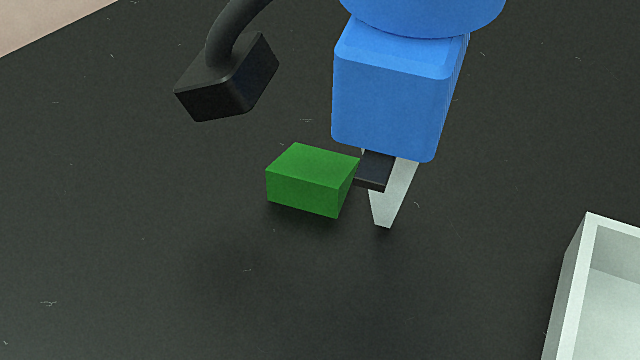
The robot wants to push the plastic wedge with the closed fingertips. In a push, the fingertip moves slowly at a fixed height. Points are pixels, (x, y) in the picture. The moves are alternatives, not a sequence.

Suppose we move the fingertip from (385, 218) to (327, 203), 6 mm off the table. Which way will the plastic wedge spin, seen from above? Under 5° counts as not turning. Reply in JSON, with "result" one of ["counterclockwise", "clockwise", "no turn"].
{"result": "clockwise"}

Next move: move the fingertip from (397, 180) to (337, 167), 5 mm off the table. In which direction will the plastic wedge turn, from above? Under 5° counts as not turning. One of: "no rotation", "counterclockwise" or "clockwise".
counterclockwise

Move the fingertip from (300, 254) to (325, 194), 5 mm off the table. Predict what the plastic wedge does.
It slides, and turns counterclockwise by about 15° (seen from above).
